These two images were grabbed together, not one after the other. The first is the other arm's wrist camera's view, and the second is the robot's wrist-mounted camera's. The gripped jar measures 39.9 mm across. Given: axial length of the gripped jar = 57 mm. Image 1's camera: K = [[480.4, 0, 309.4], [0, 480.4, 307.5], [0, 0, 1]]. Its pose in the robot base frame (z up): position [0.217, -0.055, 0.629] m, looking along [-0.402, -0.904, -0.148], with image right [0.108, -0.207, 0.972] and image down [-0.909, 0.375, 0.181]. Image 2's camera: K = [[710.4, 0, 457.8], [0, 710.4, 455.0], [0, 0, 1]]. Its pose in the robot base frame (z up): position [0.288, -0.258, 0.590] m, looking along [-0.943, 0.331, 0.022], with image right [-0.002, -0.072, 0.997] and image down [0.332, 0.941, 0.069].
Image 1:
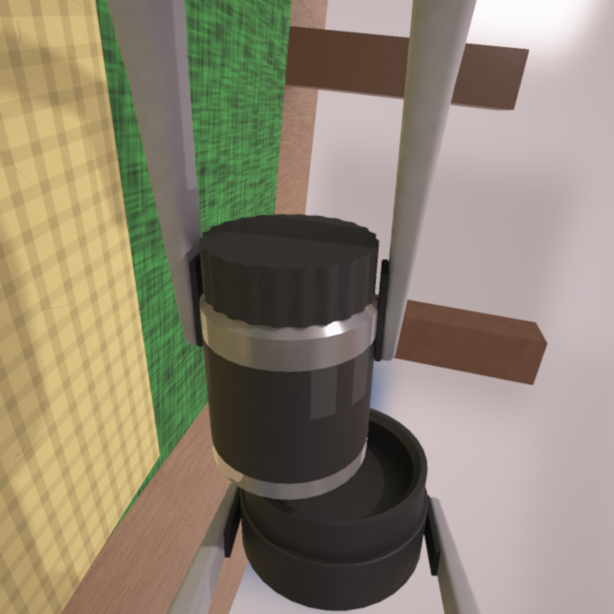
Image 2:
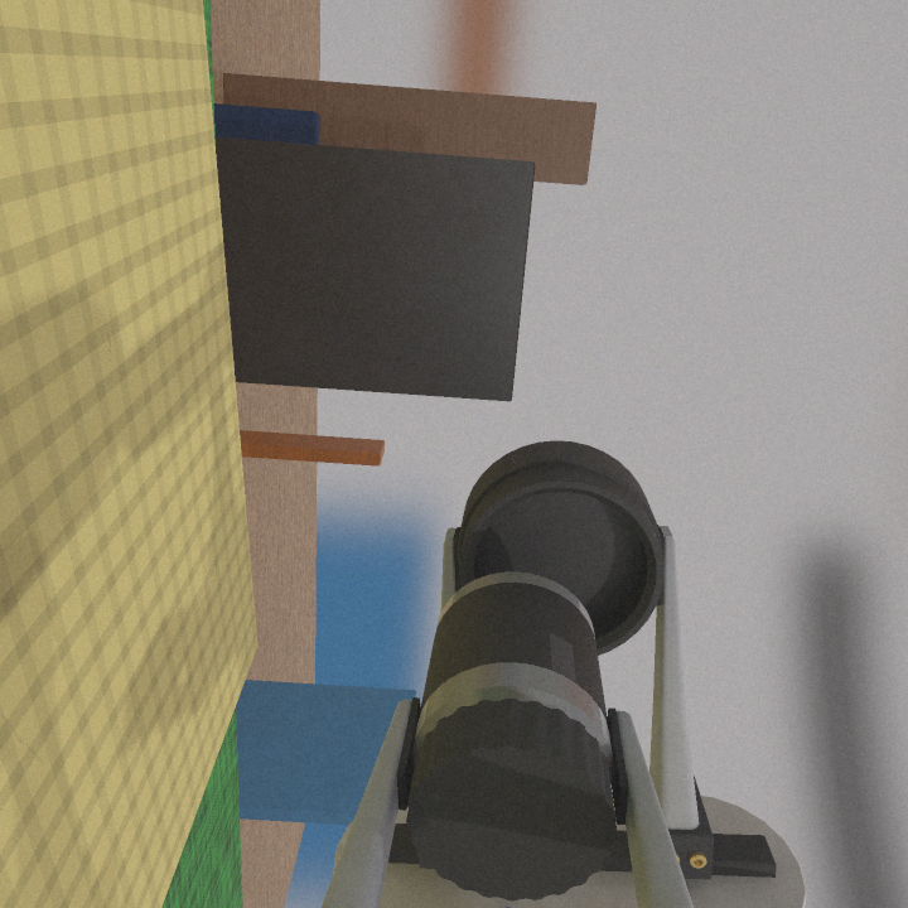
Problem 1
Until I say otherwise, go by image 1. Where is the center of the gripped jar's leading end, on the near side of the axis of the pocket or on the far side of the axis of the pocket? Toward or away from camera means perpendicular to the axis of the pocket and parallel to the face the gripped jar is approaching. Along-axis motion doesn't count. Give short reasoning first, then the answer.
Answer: Image 1: leading end at (290, 445), pocket at (335, 452)
Image 2: leading end at (514, 635), pocket at (559, 575)
Let g be the gap along the axis, d the offset away from image 1's camera, and s the offset to the right in image 1
s ≈ -12.6 mm
In image 1 it looks 1.1 mm out along the axis: 0.77 g + 0.63 d + 0.04 s = 1.1
In image 2 it looks 14.3 mm out along the axis: 0.48 g - 0.88 d + 0.02 s = 14.3
Solving: g = 10.8 mm, d = -10.6 mm
Final answer: near side
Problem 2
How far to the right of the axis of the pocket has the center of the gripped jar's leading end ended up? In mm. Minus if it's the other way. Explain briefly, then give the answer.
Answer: Leading end at (290, 445), pocket at (335, 452)
Gap along the axis ≈ 10.7 mm
Pushed straight in, it lands at (289, 477)
Its miss has a component of 44.5 px left
Scale that way ≈ 3.53 px/mm
Offset = 44.5 / 3.53 = 12.6 mm
Final answer: -12.6
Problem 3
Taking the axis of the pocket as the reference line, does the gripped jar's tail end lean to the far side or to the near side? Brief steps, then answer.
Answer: Leading end at (290, 445)
50 mm back along its center line: (289, 268)
If it were straight, that would be at (291, 264)
The difference has a component of 3.6 px to the near side
At about 1.41 px/mm, that's 3.6 / 1.41 = 2.6 mm
Its tail end leans asin(2.6 / 50) = 3° that way, so its leading end points to the far side
Final answer: near side
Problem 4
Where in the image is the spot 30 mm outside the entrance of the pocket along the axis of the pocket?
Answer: (339, 363)
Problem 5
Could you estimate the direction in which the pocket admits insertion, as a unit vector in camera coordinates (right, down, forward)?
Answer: [-0.02, 0.92, 0.39]
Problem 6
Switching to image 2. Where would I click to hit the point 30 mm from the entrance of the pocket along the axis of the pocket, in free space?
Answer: (565, 640)
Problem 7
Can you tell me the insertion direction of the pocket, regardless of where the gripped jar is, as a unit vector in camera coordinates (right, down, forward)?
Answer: [0.09, -0.32, 0.94]
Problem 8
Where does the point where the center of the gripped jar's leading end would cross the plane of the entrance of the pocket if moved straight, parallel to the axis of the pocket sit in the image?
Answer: (515, 613)
